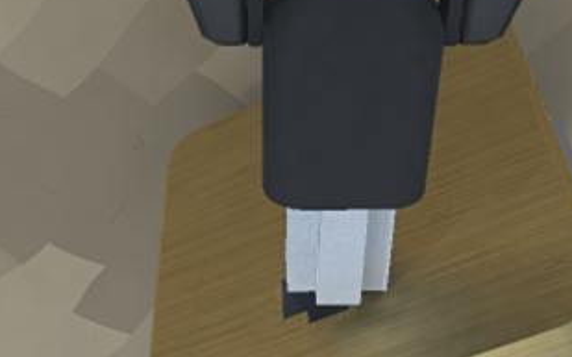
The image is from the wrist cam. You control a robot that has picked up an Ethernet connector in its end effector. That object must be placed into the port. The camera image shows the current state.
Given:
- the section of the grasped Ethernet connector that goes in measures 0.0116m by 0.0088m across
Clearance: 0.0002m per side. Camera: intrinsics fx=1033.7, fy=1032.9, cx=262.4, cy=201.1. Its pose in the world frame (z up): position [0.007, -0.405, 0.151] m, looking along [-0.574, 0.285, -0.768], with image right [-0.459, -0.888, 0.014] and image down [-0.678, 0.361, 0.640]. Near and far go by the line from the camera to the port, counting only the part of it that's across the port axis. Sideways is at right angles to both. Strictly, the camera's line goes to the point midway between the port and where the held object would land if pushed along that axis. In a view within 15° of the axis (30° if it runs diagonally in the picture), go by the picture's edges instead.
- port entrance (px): (325, 283)
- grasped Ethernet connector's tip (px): (335, 273)
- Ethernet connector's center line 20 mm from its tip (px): (343, 136)
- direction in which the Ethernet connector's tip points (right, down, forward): [0.00, 0.78, 0.63]
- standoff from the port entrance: 0.0028 m
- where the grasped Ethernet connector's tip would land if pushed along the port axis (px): (344, 287)
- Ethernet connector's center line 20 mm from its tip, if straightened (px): (258, 155)
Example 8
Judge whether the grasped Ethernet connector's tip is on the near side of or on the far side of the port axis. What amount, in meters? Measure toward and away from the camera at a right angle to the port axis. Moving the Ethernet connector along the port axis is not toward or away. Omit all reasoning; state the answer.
0.0025 m to the near side
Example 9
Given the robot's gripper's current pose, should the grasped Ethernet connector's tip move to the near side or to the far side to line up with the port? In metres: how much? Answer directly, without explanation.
0.0025 m to the far side
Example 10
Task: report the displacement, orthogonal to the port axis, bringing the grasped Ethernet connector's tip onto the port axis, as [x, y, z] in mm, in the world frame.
[0.0, 2.4, -1.8]
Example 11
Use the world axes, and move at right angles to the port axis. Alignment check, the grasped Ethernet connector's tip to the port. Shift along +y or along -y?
+y
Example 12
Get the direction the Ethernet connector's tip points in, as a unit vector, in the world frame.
[-0.89, 0.46, 0.01]
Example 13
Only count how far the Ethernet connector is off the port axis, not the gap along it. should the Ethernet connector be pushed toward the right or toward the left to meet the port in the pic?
toward the left
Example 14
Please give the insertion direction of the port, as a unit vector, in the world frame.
[-1.00, 0.00, 0.00]
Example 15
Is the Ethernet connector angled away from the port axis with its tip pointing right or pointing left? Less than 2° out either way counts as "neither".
left
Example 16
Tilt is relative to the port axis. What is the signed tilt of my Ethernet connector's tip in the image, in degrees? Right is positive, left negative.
-26°
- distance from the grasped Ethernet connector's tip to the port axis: 0.0030 m
